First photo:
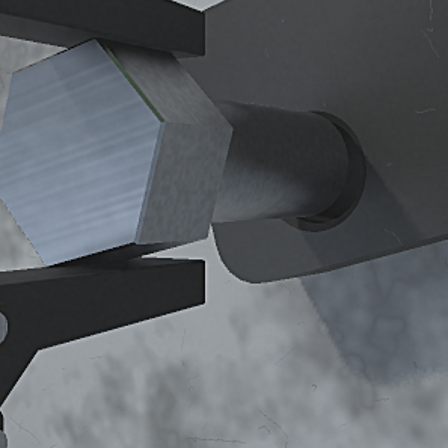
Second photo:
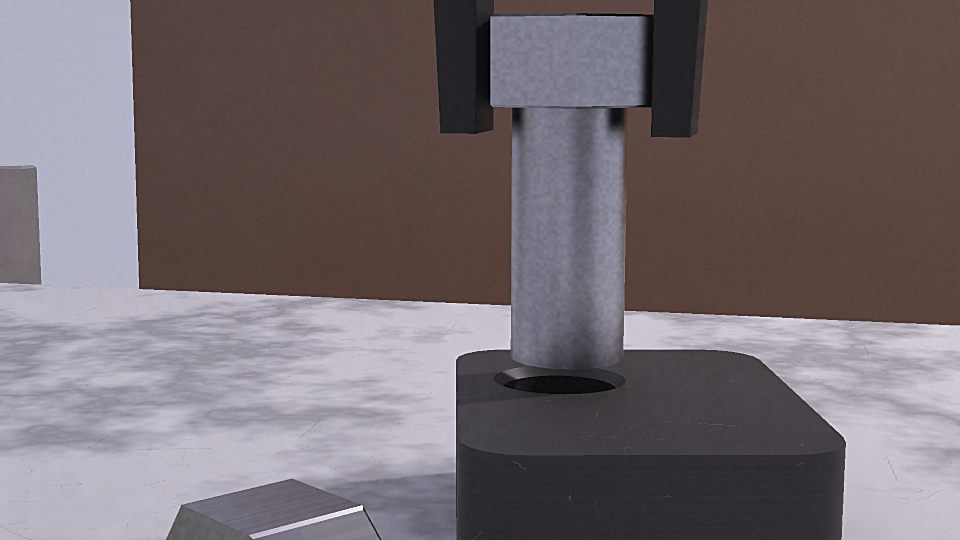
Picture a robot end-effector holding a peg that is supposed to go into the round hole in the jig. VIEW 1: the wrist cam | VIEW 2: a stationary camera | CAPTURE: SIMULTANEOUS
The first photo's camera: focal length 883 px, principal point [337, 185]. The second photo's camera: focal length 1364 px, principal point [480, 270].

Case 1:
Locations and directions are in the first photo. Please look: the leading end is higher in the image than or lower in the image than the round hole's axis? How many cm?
Higher, 0.16 cm
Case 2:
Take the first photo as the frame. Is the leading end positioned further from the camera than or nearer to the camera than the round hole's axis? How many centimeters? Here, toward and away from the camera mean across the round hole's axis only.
Nearer, 0.01 cm
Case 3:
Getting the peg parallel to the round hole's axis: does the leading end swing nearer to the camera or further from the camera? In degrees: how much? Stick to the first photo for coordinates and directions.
Nearer, 1 deg
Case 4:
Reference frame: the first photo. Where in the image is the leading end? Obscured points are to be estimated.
[301, 164]
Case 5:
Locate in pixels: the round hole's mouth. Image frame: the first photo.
[312, 171]
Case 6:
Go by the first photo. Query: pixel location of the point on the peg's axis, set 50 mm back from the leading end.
[161, 158]
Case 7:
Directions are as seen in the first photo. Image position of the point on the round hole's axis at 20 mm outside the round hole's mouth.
[265, 170]
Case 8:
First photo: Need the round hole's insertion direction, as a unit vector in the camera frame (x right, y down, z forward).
[0.48, 0.00, 0.87]
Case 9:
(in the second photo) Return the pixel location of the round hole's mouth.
[559, 378]
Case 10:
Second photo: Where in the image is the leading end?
[566, 356]
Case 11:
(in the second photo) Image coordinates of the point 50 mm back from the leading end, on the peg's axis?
[569, 124]
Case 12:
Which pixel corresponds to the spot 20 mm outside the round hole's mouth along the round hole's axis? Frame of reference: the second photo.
[560, 287]
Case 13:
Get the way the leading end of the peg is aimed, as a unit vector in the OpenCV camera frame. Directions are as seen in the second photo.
[0.00, 0.99, 0.16]
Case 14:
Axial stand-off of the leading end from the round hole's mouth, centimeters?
0.51 cm
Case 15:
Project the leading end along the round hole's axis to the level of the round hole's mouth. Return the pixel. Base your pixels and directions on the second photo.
[566, 379]
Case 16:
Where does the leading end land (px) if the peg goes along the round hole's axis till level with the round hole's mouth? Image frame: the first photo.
[313, 164]
